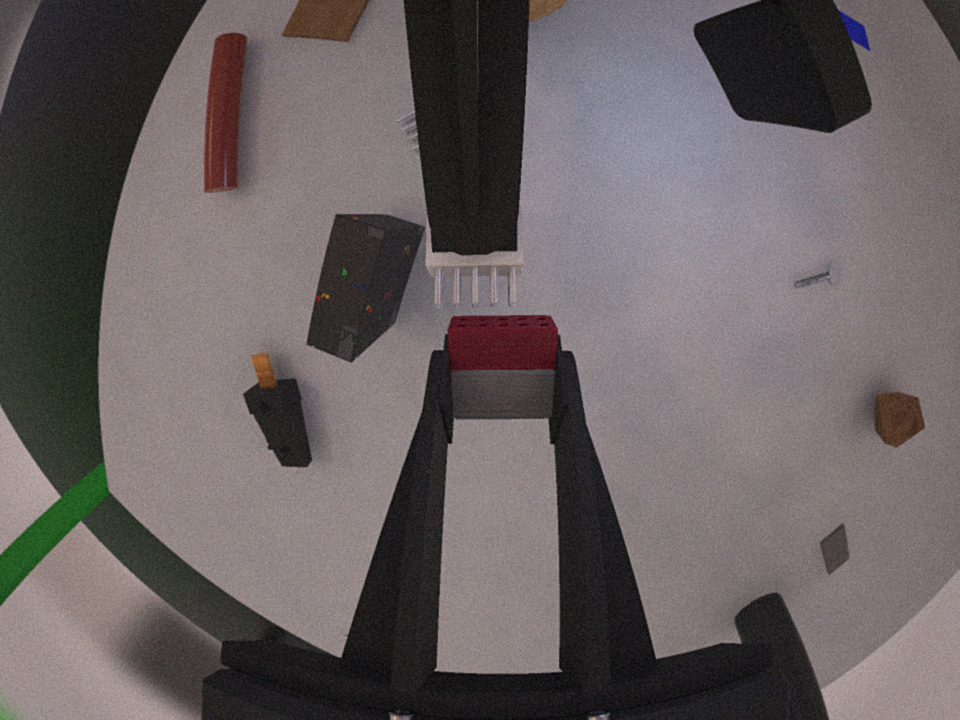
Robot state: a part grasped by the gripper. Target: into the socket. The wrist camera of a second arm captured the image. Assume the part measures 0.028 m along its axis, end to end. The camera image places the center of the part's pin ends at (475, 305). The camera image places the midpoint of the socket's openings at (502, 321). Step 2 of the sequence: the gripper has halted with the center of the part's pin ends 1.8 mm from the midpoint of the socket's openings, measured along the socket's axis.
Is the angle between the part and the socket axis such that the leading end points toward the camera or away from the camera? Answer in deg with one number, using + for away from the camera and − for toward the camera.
-26
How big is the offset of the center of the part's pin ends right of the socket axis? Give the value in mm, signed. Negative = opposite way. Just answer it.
-7
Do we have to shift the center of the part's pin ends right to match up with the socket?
Yes
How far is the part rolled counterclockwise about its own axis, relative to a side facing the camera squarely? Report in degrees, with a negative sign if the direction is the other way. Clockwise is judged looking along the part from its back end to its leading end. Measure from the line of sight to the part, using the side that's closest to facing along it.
-2
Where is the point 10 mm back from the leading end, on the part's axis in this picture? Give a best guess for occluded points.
(475, 270)
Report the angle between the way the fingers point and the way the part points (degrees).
37°
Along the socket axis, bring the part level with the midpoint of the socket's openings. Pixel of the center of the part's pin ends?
(475, 311)
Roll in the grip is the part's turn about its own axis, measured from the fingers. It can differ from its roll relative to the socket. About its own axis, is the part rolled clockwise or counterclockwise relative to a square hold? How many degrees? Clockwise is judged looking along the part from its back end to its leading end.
0°
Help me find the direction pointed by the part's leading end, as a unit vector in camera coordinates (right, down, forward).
[0.01, 1.00, -0.04]
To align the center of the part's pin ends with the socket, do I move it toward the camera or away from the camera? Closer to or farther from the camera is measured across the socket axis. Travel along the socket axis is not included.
Toward
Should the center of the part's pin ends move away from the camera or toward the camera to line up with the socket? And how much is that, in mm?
Toward, 10 mm
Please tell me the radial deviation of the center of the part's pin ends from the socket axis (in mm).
12 mm
